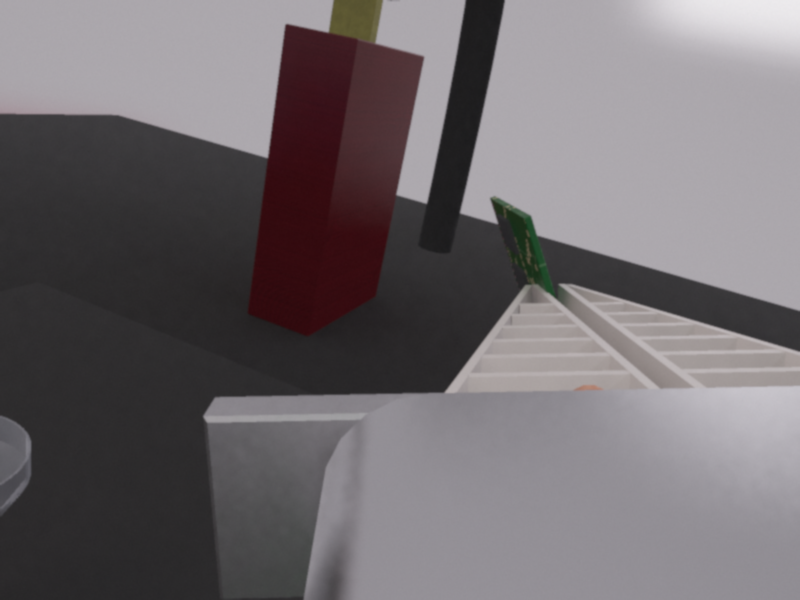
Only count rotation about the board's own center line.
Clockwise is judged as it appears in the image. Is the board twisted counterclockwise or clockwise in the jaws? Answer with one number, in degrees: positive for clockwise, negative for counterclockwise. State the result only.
-19
